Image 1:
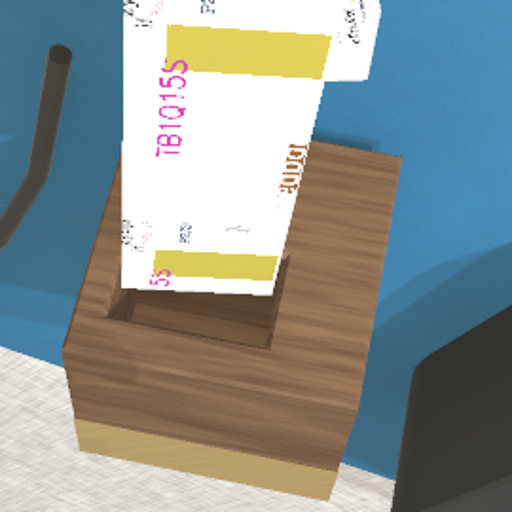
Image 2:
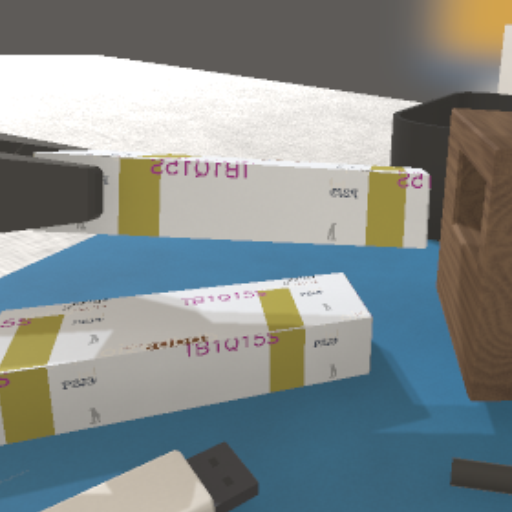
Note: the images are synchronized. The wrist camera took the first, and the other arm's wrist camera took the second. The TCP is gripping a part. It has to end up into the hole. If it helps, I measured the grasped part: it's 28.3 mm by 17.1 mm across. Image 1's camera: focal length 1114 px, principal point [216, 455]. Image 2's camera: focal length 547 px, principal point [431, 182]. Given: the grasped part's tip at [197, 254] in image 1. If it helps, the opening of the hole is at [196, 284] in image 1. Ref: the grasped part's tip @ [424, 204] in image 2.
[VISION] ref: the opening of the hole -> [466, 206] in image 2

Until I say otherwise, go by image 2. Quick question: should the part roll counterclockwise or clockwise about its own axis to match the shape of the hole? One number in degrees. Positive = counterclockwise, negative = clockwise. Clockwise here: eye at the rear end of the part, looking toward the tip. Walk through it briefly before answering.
Across its tip, its midline runs from [422, 236] to [426, 173]
Matched to the hole, that would run from [422, 234] to [426, 174]
So it's rolled about 11° counterclockwise
So: -11
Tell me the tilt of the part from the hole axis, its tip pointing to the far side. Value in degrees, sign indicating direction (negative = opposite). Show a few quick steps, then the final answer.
Tip at [424, 204]
50 mm back along its center line: [222, 194]
If it were straight, that would be at [219, 197]
The difference has a component of 2.5 px to the far side
At about 0.97 px/mm, that's 2.5 / 0.97 = 2.6 mm
Its rear end leans asin(2.6 / 50) = 3° that way, so its tip points to the near side
So: -3
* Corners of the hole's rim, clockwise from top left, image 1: [131, 227], [284, 256], [265, 344], [106, 313]
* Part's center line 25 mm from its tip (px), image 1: [207, 174]
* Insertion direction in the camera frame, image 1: [-0.03, 0.39, 0.92]
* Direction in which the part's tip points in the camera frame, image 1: [-0.08, 0.38, 0.92]
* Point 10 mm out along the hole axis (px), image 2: [428, 205]
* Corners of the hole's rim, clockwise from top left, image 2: [459, 153], [484, 184], [475, 270], [453, 223]
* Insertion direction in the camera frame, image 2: [0.99, 0.04, 0.14]
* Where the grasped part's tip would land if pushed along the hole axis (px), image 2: [467, 206]
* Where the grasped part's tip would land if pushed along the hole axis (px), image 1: [196, 285]
